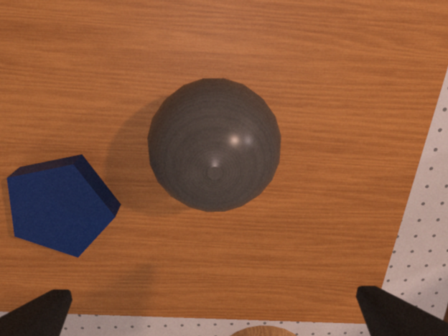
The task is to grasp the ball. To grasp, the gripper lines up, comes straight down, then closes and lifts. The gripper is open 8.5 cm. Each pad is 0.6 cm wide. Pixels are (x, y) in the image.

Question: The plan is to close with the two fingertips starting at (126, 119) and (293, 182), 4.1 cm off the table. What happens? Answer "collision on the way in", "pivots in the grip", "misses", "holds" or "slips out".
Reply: holds
